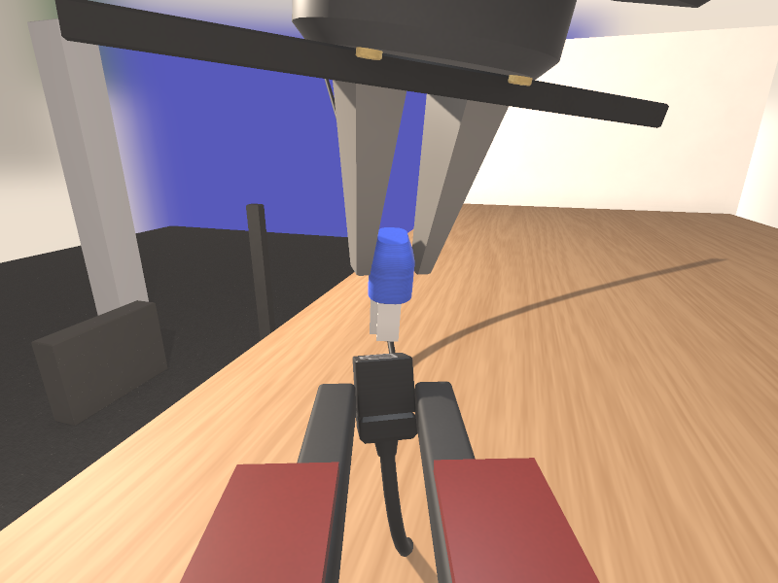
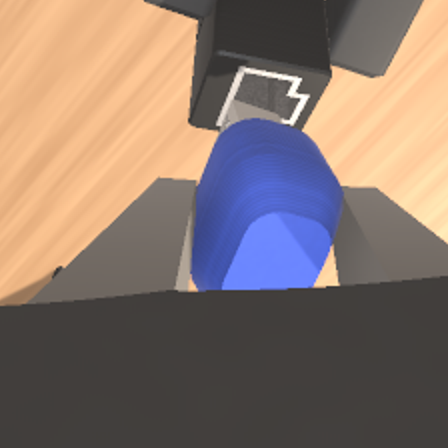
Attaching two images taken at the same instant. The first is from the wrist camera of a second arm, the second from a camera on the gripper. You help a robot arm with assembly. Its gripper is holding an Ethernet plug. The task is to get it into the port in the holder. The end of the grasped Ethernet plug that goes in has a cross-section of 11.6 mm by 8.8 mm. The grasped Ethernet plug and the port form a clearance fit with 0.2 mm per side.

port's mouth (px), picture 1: [380, 356]
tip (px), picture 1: [387, 330]
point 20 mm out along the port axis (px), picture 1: [376, 292]
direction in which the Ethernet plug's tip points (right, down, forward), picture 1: [-0.05, 0.86, 0.51]
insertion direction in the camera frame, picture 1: [0.06, 1.00, -0.06]
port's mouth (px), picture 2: [257, 102]
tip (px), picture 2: [239, 144]
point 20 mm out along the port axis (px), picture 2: [256, 226]
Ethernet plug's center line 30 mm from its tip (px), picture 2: [272, 256]
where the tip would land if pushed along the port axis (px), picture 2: [240, 99]
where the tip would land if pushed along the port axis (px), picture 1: [388, 355]

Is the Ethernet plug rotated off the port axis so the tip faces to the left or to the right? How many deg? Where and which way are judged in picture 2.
left, 7°

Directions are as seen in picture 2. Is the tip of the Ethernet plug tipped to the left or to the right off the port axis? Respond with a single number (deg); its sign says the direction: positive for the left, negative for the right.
7

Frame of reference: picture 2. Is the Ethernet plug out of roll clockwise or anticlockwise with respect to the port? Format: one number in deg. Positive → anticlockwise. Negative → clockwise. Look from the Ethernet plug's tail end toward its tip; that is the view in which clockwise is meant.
-7

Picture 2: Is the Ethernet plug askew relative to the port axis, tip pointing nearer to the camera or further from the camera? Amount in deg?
further, 34°

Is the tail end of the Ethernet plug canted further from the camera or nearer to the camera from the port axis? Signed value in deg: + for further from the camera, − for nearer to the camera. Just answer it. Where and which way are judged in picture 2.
-34

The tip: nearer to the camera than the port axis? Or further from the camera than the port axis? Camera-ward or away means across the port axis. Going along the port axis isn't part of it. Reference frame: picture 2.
nearer

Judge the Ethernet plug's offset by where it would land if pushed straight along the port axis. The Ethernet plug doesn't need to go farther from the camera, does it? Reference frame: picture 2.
Yes, it does.

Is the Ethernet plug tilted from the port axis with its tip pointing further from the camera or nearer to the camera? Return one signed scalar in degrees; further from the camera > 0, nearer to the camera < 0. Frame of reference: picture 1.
34

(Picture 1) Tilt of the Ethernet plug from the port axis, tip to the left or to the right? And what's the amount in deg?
left, 6°
